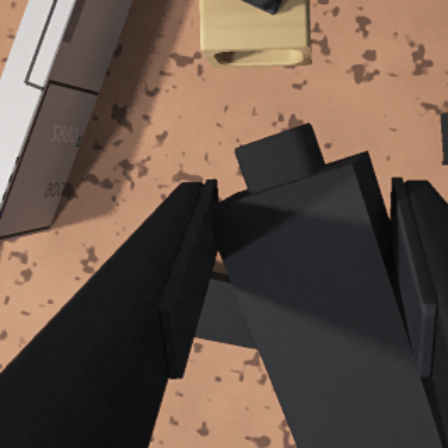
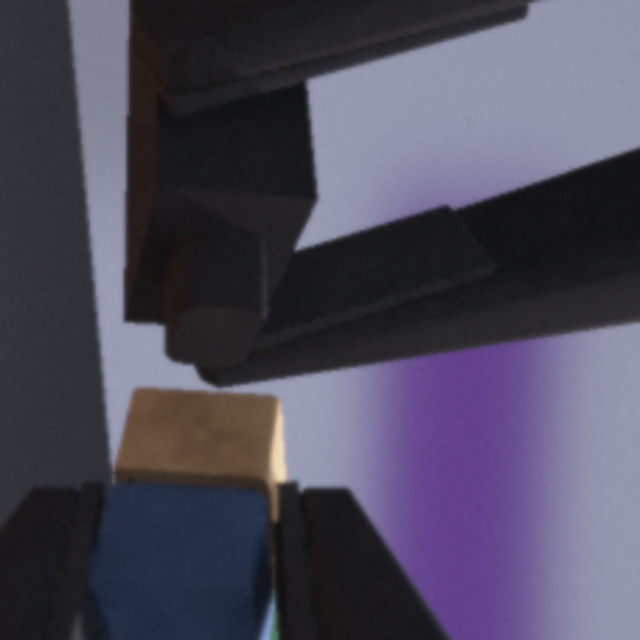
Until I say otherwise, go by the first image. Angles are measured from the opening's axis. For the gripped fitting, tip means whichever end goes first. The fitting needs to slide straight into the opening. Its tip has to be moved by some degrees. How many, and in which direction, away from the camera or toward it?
7 degrees, away from the camera.
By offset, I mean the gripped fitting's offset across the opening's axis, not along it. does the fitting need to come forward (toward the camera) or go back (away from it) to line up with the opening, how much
forward, 2 mm
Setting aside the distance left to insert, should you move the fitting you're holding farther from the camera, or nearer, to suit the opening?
Nearer
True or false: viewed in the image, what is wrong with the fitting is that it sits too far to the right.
True
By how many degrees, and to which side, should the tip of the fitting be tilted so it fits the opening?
18° to the right
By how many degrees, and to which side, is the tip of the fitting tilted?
18° to the left
